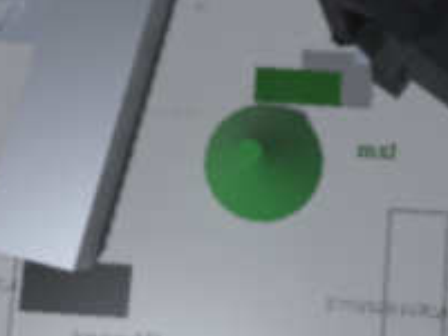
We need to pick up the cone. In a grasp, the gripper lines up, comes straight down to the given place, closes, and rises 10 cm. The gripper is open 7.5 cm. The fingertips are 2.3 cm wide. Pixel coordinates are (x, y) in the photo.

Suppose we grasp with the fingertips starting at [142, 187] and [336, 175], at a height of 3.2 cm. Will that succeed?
Yes
